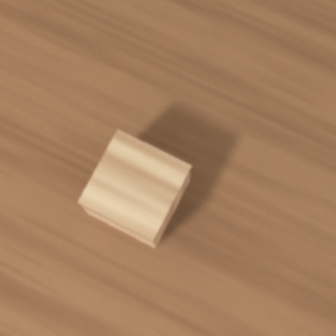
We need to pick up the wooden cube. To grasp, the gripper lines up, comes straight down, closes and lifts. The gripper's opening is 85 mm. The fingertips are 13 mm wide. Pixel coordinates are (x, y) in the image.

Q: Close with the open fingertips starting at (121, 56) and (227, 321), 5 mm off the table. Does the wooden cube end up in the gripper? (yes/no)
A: no
